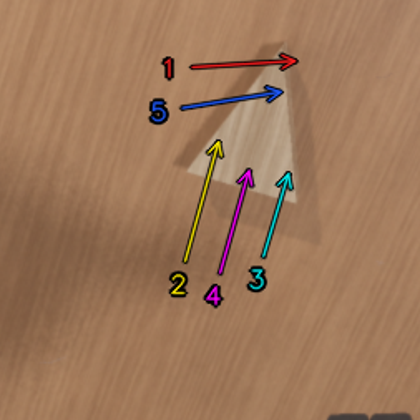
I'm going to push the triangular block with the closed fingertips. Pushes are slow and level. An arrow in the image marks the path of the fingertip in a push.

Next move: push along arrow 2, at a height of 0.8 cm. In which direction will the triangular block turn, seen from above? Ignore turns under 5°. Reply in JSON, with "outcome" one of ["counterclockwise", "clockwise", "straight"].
{"outcome": "clockwise"}
